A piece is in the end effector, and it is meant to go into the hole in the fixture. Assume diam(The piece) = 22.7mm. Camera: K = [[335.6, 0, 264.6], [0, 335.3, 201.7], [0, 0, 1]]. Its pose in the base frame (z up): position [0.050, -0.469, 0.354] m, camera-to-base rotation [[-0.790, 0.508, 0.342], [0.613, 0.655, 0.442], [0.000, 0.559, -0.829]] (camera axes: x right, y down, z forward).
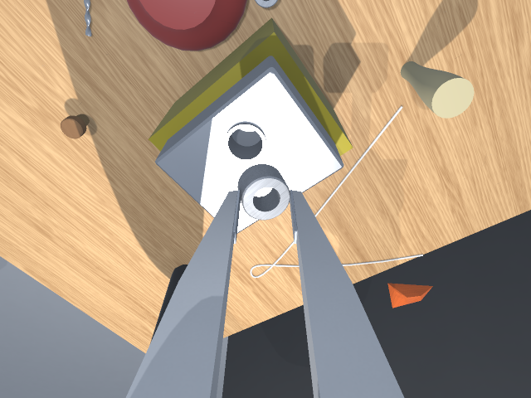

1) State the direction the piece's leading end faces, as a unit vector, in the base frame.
[0.20, -0.07, -0.98]
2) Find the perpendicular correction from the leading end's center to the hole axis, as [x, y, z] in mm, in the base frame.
[14.5, 0.6, 0.0]
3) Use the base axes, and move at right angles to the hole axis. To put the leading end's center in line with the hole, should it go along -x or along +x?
+x
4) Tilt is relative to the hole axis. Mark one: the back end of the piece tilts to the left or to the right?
right
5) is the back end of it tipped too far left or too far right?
right
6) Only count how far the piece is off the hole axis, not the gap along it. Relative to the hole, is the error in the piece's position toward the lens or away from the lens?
Toward the lens
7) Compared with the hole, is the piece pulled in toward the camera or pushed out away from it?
Pulled in
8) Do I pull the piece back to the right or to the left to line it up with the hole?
left
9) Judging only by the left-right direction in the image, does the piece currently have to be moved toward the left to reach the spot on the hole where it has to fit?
Yes
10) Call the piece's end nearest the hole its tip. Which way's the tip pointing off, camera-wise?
Away from the camera.
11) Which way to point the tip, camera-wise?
Toward the camera.
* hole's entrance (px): (245, 144)
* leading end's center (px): (260, 185)
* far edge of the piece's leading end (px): (259, 205)
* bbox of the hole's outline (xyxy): [228, 127, 262, 159]
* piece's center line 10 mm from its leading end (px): (264, 194)
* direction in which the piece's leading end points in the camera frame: [-0.20, -0.49, 0.85]
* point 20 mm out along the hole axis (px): (243, 157)
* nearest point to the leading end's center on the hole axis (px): (238, 201)
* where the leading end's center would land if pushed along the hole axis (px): (261, 131)
